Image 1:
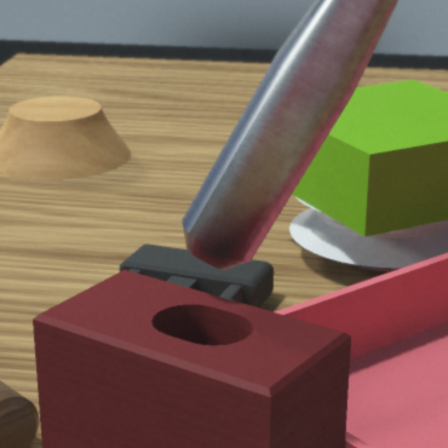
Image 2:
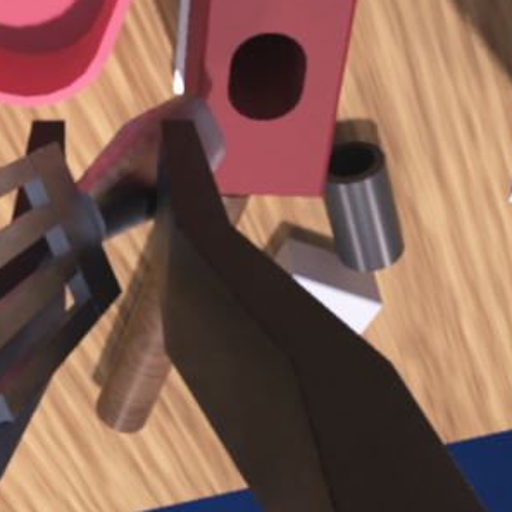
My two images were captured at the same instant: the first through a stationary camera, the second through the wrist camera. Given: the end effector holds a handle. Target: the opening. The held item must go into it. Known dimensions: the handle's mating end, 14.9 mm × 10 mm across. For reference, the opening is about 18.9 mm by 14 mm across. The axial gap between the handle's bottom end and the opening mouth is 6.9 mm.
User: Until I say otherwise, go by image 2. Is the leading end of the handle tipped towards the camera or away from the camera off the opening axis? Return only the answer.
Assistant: away
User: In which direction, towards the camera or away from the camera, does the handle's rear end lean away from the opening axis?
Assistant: towards
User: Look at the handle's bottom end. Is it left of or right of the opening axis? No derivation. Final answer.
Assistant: left
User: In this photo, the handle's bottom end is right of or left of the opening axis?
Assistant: left
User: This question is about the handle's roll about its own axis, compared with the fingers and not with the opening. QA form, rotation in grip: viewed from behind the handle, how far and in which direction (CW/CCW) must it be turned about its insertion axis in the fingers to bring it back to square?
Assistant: 25° CW
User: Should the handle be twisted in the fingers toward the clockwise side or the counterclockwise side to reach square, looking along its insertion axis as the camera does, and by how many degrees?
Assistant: the clockwise side, 25 degrees
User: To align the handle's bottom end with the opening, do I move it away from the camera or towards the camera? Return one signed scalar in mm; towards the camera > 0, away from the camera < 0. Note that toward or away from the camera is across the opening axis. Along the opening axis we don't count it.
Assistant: 5.1
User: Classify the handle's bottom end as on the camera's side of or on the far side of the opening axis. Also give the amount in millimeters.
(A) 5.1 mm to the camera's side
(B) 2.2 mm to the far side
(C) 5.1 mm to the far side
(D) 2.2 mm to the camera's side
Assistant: C
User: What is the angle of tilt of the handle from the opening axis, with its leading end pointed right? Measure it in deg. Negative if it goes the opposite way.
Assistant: 8
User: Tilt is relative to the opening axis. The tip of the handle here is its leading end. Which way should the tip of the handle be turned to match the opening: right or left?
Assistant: Left
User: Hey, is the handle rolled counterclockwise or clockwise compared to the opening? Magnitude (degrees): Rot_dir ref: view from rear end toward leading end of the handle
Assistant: counterclockwise, 29 degrees
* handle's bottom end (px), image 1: (207, 256)
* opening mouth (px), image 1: (202, 324)
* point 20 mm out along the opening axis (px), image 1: (201, 218)
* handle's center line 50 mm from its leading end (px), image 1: (348, 18)
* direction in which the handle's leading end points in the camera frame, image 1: [-0.47, 0.76, 0.45]
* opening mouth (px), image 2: (266, 77)
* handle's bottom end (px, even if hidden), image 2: (195, 130)
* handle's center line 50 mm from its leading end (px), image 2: (136, 176)
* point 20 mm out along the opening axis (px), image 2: (277, 138)
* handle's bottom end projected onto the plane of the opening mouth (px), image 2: (194, 110)
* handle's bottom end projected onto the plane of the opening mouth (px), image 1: (207, 289)
